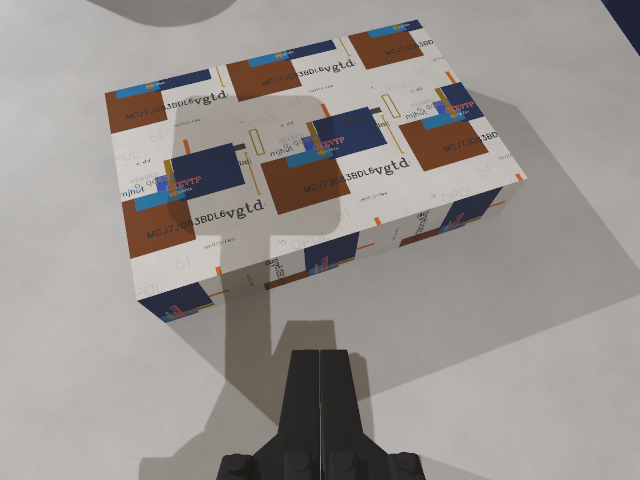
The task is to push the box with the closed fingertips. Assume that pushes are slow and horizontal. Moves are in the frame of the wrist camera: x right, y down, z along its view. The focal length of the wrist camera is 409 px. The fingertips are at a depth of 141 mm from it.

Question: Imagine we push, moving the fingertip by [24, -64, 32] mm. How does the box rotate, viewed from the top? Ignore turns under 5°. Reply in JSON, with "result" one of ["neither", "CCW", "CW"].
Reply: {"result": "CCW"}

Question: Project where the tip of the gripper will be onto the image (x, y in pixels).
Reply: [377, 194]

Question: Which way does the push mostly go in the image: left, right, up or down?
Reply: up

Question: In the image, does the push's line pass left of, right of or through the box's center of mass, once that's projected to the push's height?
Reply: Right of it

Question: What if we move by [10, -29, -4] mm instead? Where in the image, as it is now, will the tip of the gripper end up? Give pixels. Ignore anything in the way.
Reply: [348, 288]

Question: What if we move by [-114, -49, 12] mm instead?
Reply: [16, 229]

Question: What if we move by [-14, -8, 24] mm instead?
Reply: [284, 332]

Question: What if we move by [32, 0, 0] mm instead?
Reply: [411, 370]

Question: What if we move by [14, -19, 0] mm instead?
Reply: [360, 314]

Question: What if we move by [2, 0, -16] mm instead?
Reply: [327, 386]
